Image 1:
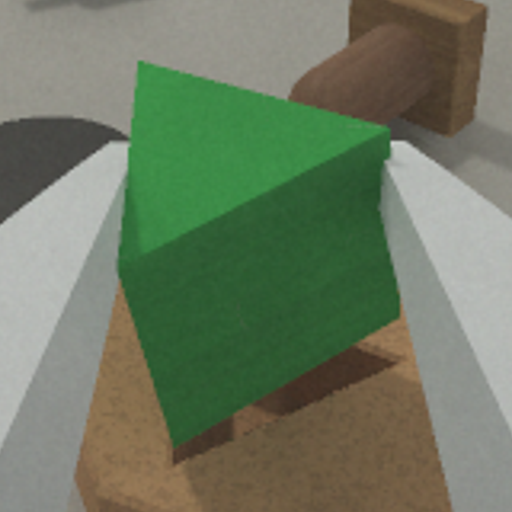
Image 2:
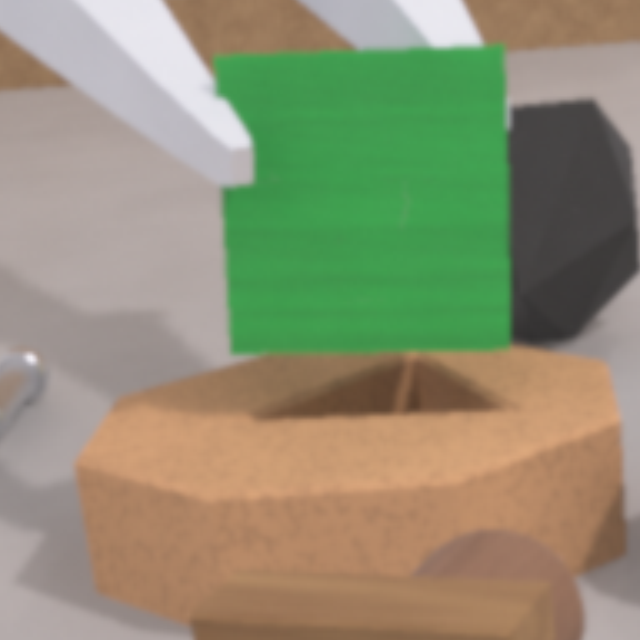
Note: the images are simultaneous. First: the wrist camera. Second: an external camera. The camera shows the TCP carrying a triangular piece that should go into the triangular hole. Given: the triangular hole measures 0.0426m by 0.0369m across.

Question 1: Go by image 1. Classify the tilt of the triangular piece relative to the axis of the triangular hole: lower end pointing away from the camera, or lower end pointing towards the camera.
away
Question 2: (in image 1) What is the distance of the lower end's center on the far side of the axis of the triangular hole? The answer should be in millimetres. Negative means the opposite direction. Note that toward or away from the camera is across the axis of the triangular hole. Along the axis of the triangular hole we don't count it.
0.0
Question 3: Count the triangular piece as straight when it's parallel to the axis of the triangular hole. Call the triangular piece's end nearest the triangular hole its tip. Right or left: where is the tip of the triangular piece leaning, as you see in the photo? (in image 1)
right
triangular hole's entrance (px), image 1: x=252, y=360
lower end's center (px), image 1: x=251, y=330
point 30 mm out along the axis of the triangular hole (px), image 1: x=251, y=220
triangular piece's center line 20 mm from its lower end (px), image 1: x=235, y=249
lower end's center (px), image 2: x=384, y=347
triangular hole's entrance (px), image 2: x=388, y=392
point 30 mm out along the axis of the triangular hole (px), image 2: x=368, y=192
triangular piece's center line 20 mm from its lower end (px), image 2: x=380, y=211
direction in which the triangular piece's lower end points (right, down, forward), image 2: [0.02, 0.97, 0.26]
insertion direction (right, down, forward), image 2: [0.08, 0.90, 0.42]
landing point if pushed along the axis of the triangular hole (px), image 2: x=389, y=392
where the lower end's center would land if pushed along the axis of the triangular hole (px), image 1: x=252, y=359
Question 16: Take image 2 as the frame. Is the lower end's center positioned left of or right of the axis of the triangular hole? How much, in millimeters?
0.1 mm right
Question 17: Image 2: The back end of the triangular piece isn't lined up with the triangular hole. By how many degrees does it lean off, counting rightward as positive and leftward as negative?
+4°
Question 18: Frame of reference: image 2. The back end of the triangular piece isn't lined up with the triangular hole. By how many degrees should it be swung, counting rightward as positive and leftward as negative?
-4°
